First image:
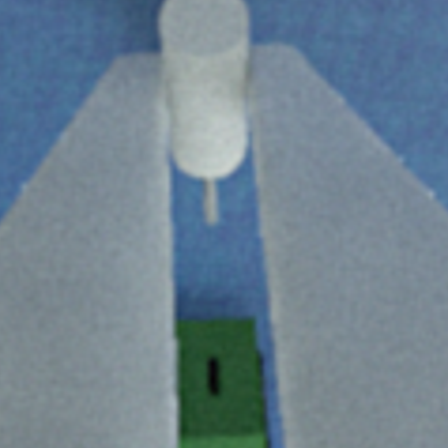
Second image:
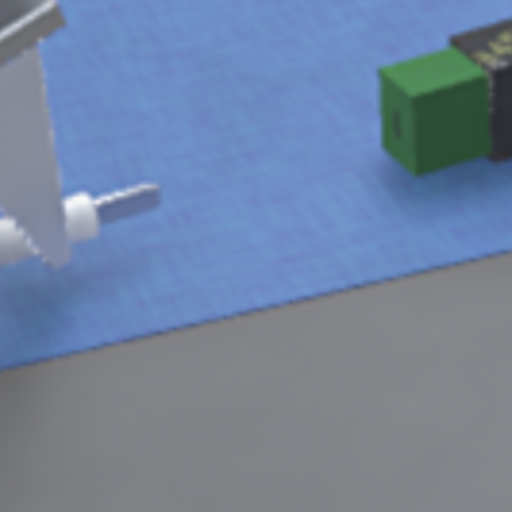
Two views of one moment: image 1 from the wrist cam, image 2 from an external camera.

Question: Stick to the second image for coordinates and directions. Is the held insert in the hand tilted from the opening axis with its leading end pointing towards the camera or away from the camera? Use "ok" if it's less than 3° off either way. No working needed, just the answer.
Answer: ok
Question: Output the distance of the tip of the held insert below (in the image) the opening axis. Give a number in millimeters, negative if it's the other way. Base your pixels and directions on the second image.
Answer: -0.2
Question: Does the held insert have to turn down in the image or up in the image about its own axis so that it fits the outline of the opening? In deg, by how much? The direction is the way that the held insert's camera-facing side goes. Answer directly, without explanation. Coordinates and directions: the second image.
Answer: 0°
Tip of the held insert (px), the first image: (209, 209)
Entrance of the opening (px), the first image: (213, 376)
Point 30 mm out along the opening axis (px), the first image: (211, 297)
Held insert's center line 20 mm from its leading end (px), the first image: (206, 122)
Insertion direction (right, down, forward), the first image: [0.06, 0.60, 0.80]
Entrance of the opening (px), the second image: (396, 122)
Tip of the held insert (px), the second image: (159, 194)
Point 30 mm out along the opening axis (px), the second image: (272, 160)
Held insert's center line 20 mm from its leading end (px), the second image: (70, 221)
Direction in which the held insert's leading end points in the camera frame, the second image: [0.87, -0.24, 0.43]
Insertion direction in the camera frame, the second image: [0.87, -0.24, 0.43]
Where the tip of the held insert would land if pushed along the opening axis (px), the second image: (396, 122)
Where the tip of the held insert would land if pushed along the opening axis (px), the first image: (213, 377)
